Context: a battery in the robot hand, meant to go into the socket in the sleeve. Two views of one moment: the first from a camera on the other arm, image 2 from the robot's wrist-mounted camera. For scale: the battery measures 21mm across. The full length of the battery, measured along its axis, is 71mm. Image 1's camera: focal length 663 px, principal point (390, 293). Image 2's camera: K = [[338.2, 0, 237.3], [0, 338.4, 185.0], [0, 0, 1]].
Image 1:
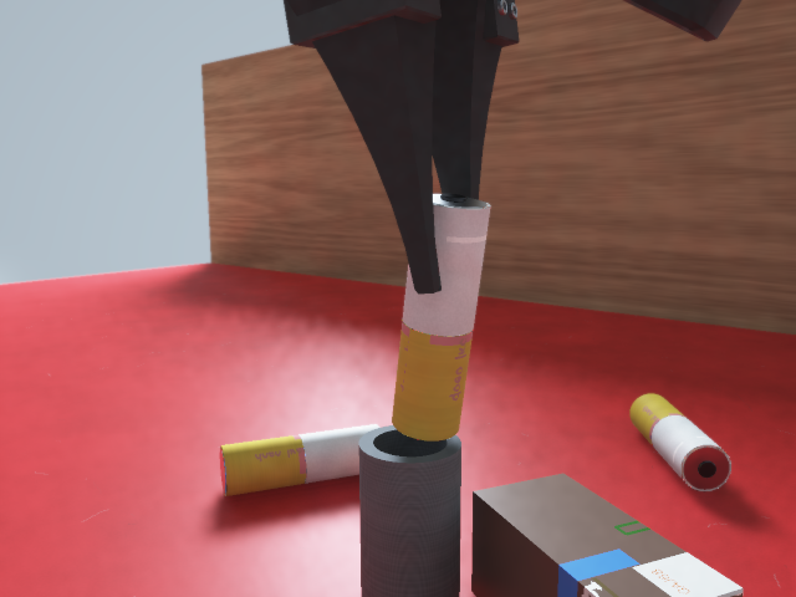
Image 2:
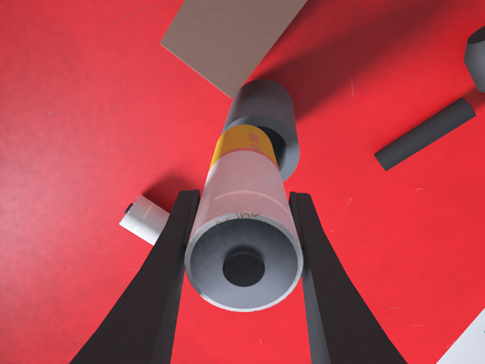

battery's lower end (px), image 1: (425, 424)
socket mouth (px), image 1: (410, 442)
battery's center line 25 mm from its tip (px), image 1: (434, 349)
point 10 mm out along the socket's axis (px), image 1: (410, 410)
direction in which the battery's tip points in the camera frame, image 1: [-0.09, 0.95, 0.30]
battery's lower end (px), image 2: (244, 152)
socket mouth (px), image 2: (258, 154)
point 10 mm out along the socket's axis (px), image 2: (256, 166)
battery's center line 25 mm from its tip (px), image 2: (243, 176)
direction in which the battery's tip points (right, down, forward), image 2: [0.02, -0.37, 0.93]
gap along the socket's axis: 4 mm
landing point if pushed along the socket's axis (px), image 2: (244, 147)
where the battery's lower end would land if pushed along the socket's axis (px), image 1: (425, 438)
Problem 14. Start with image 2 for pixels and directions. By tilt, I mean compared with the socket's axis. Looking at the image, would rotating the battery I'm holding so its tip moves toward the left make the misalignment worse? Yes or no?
Yes
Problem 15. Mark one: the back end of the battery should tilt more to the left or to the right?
left
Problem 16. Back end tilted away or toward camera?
toward
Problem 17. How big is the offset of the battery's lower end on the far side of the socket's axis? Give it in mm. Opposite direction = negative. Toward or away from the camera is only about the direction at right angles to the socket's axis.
-2
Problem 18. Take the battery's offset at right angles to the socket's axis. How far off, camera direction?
2 mm too close to the camera.
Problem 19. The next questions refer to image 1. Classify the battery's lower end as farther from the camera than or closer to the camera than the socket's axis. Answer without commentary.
farther
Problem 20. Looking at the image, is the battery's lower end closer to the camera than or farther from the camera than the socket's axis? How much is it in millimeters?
3 mm farther
